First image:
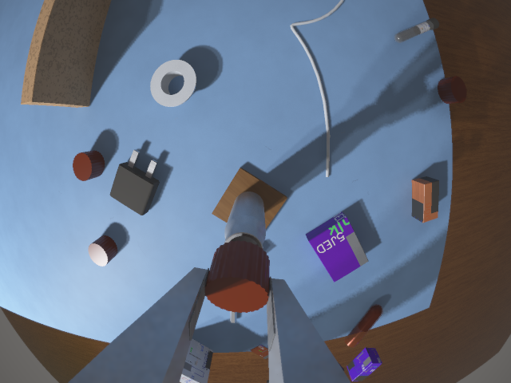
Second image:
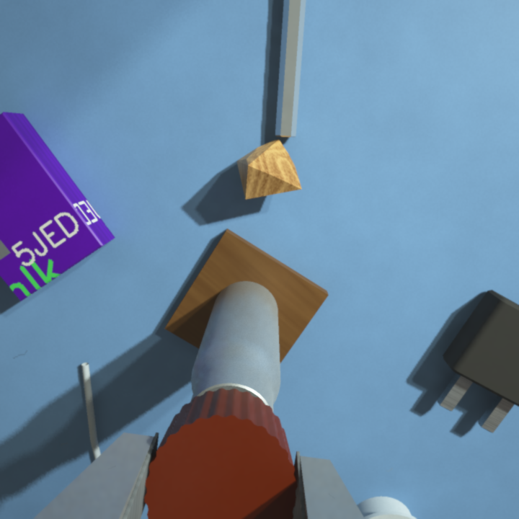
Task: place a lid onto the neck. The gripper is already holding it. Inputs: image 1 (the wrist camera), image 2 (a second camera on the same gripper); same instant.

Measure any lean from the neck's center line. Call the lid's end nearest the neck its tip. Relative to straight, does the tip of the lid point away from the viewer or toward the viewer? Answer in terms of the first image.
toward
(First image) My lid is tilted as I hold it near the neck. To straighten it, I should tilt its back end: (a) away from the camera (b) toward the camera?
b
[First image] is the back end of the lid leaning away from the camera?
yes
